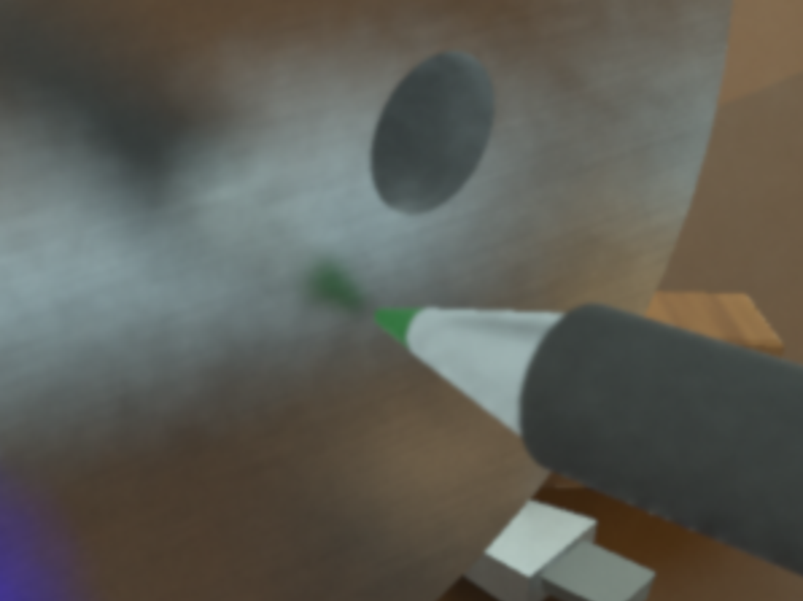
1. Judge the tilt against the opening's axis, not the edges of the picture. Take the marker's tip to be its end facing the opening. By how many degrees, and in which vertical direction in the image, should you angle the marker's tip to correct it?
7° up

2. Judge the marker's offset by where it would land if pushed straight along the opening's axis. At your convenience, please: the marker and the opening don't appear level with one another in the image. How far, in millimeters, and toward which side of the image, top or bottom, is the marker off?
Toward the bottom, 16 mm

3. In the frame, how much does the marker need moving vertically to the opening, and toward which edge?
16 mm, toward the top edge

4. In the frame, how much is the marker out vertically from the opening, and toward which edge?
16 mm, toward the bottom edge

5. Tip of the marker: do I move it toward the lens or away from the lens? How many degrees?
Toward the lens, 4°

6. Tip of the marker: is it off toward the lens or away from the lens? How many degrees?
Away from the lens, 4°
